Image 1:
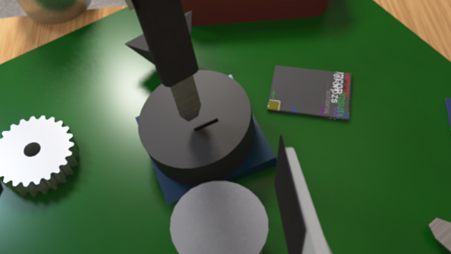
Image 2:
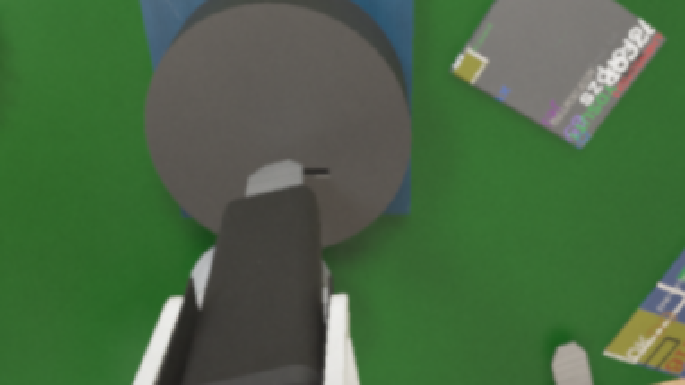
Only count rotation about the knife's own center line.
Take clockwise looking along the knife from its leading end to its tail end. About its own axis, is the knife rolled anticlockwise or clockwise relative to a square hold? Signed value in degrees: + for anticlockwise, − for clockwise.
-11
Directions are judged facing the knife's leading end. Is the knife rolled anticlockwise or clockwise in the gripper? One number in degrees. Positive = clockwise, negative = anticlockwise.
11
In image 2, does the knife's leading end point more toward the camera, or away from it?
Away
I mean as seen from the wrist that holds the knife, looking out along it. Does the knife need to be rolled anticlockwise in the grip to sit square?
No
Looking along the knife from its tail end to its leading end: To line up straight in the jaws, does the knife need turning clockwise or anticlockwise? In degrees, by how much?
Clockwise, 11 degrees
